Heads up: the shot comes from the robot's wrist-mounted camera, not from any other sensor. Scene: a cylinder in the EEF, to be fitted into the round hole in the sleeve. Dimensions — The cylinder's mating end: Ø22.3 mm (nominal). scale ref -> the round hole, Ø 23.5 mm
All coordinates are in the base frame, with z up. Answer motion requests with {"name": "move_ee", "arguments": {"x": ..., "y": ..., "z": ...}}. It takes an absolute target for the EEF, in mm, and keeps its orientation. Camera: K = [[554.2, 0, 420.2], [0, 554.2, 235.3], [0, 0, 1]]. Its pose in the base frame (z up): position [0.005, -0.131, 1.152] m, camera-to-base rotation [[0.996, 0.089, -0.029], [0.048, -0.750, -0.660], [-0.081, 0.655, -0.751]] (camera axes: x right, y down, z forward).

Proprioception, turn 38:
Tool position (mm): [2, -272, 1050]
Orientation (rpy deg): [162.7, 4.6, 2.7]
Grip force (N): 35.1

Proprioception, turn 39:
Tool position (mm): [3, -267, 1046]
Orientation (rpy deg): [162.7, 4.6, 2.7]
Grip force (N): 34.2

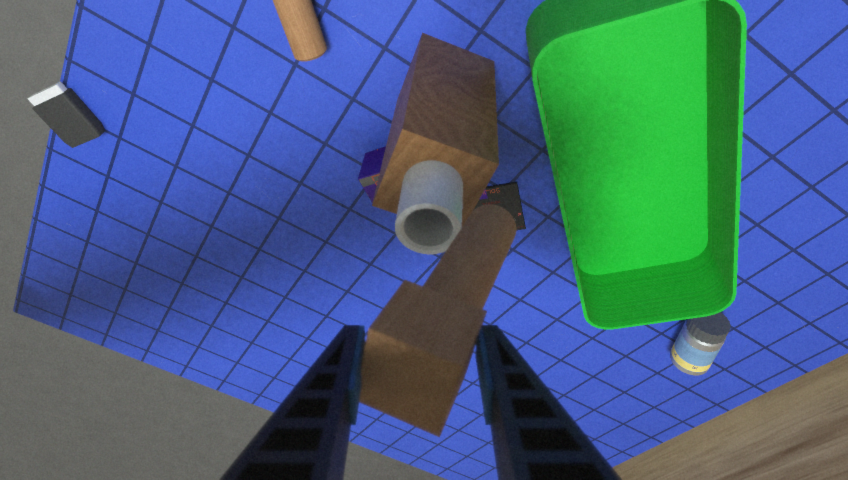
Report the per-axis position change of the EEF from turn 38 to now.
[1, 5, -4]
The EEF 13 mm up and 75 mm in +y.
{"name": "move_ee", "arguments": {"x": 3, "y": -192, "z": 1059}}
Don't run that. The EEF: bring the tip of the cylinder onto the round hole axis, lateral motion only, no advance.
{"name": "move_ee", "arguments": {"x": -26, "y": -277, "z": 1046}}
